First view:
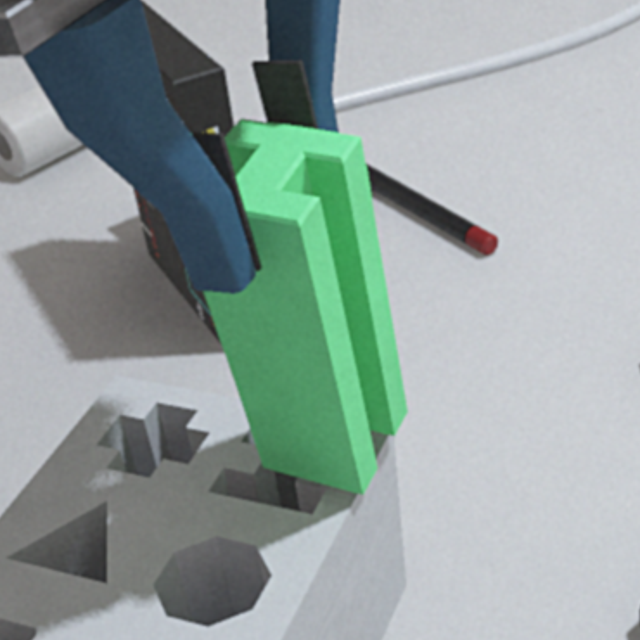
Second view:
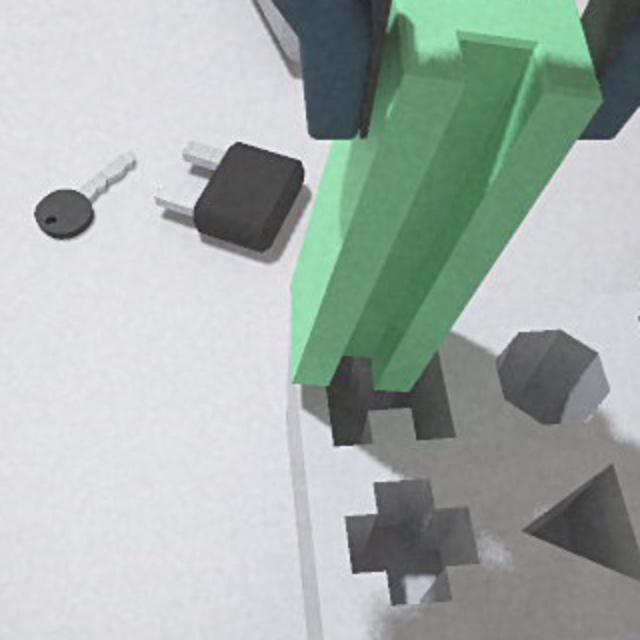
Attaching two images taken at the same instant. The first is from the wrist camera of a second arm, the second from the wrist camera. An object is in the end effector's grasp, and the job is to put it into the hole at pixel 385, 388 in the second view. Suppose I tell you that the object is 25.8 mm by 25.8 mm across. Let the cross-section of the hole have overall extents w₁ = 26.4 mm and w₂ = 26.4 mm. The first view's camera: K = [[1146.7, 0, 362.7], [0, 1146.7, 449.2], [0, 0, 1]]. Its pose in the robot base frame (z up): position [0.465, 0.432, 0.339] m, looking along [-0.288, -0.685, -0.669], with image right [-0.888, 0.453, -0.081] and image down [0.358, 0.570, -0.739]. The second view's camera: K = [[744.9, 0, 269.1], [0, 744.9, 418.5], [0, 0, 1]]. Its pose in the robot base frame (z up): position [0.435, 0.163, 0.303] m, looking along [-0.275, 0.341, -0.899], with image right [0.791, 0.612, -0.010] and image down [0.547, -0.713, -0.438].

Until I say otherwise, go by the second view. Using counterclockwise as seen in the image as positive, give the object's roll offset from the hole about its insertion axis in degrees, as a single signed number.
-5

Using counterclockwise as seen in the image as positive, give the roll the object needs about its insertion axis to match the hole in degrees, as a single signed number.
5

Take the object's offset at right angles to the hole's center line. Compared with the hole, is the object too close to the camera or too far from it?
Too far

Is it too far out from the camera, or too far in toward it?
Too far out from the camera, 8.3 mm.

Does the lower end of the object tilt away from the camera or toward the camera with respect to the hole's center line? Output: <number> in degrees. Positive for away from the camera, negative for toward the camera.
-3

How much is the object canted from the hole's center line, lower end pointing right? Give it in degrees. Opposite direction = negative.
-9

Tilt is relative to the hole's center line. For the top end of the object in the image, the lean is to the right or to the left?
right

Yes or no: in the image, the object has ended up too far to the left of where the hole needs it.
Yes
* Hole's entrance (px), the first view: (282, 464)
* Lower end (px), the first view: (336, 441)
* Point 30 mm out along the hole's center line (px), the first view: (264, 364)
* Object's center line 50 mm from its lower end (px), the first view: (297, 283)
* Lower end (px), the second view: (347, 338)
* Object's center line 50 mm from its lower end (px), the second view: (421, 175)
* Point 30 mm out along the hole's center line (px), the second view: (407, 311)
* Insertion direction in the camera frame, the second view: [0.01, 0.44, 0.90]
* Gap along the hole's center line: 3.7 mm
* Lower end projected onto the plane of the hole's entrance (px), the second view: (346, 347)
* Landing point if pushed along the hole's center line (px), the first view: (338, 452)

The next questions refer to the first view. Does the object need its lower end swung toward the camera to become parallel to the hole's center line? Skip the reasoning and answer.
Yes
